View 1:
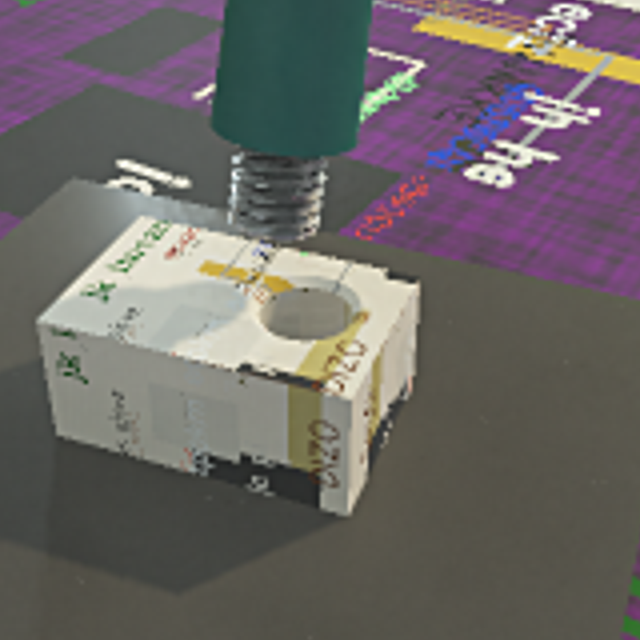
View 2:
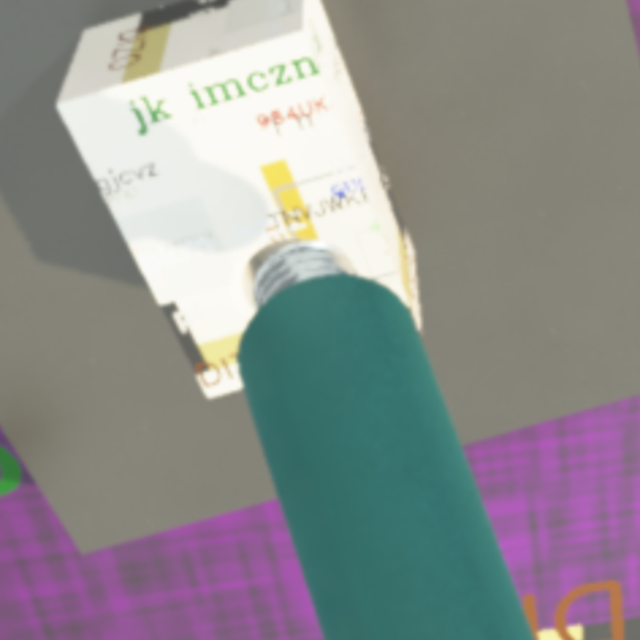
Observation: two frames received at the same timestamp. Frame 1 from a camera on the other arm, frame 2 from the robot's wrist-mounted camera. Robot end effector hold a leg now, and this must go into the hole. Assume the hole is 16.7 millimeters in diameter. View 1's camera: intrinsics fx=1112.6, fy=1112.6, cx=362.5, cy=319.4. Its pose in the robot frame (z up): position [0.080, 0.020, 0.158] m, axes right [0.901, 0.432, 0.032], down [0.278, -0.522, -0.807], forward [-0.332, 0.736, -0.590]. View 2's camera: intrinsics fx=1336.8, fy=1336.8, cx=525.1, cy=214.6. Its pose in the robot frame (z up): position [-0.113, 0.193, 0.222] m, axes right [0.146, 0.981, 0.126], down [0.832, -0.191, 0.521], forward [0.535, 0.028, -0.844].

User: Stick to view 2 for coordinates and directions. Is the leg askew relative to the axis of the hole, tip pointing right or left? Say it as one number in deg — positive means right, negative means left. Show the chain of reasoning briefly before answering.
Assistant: Tip at x=304, y=283
50 mm back along its center line: x=384, y=511
If it were straight, that would be at x=298, y=524
The difference has a component of 86.0 px right
At about 8.58 px/mm, that's 86.0 / 8.58 = 10.0 mm
Its back end leans asin(10.0 / 50) = 12° that way, so its tip points left
Answer: -12
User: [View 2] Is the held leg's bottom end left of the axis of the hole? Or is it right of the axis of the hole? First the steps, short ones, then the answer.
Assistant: Tip at x=304, y=283, hole at x=293, y=288
Gap along the axis ≈ 12.3 mm
Pushed straight in, it lands at x=305, y=238
Its miss has a component of 10.6 px right
Scale that way ≈ 6.42 px/mm
Offset = 10.6 / 6.42 = 1.7 mm
Answer: Right
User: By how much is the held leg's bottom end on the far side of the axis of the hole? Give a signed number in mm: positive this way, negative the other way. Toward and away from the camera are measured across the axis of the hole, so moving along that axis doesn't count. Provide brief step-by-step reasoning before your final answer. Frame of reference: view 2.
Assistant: View 2: tip at x=304, y=283, hole at x=293, y=288
View 1: tip at x=273, y=224, hole at x=306, y=307
Let g be the gap along the axis, d the offset away from view 2's camera, and s the offset to the right in view 2
s ≈ 1.7 mm
In view 2 it looks -0.8 mm out along the axis: 0.57 g + 0.82 d - 0.01 s = -0.8
In view 1 it looks 14.4 mm out along the axis: 0.81 g - 0.4 d + 0.43 s = 14.4
Solving: g = 12.2 mm, d = -9.4 mm
Answer: -9.4
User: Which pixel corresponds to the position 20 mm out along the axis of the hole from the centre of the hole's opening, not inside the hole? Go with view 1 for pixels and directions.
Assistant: x=306, y=208
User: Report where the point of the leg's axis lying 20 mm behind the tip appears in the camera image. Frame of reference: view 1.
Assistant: x=286, y=113
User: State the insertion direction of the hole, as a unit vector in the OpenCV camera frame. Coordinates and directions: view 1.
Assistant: [-0.03, 0.81, 0.59]
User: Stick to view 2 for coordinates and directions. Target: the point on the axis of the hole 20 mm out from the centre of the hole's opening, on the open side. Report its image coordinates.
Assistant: x=290, y=365
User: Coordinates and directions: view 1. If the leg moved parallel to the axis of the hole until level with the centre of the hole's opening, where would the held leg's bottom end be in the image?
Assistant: x=274, y=282
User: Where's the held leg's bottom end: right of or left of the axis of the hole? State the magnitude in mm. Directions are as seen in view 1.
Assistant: 5.6 mm left
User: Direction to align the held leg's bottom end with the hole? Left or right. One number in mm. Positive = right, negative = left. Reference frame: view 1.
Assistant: 5.6
